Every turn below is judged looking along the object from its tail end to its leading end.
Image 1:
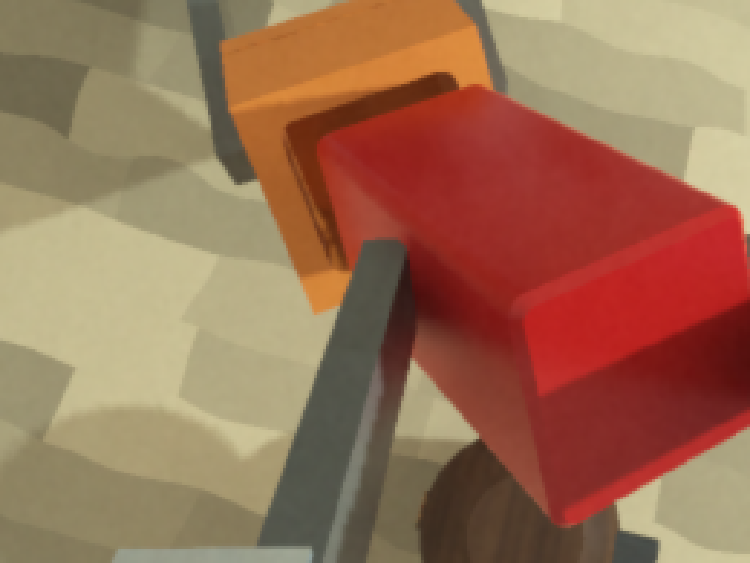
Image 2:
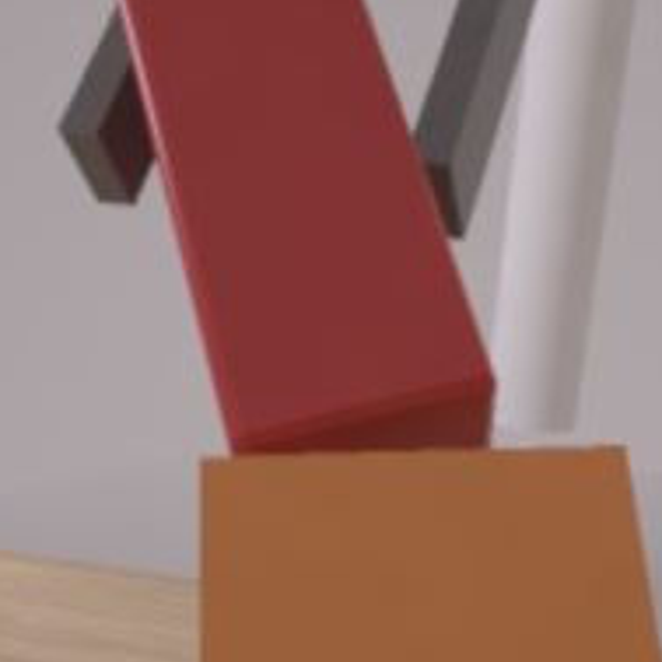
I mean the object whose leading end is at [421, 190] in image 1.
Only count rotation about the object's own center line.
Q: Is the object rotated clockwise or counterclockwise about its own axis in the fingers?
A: Counterclockwise
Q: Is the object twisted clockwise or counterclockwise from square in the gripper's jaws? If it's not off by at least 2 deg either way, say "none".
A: Counterclockwise
